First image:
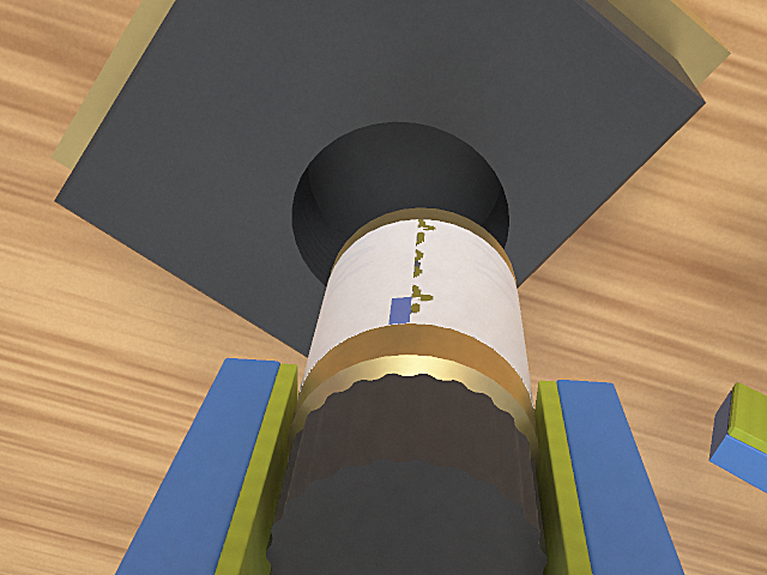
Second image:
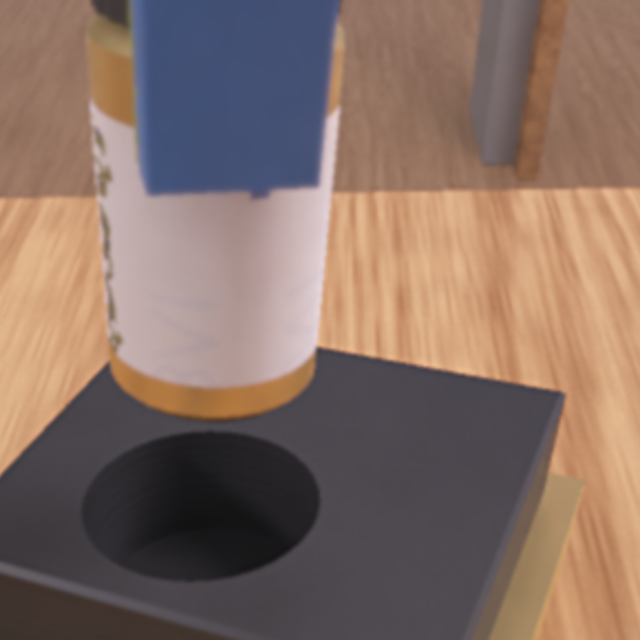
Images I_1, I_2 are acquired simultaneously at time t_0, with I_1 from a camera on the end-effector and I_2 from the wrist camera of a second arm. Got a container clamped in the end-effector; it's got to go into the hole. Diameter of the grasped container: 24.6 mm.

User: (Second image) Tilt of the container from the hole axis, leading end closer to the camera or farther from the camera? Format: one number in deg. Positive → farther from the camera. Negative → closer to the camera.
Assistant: -0.9

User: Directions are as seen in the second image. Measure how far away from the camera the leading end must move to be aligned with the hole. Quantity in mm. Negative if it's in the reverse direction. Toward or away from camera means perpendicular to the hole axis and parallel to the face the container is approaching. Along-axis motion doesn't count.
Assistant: 4

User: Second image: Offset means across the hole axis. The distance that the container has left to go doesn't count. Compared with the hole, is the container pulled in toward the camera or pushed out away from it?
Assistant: Pulled in

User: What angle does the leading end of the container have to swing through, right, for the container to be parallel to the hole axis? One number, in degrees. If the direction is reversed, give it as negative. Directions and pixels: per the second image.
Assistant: 4.4

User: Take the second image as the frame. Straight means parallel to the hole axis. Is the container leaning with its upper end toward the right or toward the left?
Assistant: Its upper end is leaning toward the right.

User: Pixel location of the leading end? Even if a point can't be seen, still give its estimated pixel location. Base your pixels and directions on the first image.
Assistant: (422, 287)

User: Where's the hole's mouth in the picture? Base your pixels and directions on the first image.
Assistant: (399, 224)

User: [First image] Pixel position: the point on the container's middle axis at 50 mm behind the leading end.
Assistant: (405, 566)

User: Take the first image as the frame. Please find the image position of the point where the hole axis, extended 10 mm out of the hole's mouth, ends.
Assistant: (396, 257)

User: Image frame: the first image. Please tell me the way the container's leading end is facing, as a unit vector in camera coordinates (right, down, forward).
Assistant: [0.07, -0.47, 0.88]

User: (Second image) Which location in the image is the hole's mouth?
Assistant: (200, 500)

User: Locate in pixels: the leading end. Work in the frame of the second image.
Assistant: (212, 375)

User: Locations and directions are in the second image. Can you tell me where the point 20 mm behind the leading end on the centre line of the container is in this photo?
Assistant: (214, 207)

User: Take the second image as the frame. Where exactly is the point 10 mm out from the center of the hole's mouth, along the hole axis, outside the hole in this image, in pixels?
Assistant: (195, 440)

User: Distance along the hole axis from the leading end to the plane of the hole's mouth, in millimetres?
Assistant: 22 mm

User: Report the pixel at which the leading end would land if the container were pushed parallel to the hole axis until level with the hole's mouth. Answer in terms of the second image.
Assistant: (222, 515)

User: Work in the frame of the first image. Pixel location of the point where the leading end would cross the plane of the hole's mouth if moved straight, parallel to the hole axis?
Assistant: (426, 212)

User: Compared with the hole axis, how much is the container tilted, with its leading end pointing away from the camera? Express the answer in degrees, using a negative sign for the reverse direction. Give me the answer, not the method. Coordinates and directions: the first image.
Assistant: 4.5

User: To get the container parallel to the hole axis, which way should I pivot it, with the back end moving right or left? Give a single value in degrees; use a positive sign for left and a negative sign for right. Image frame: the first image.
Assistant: -0.5
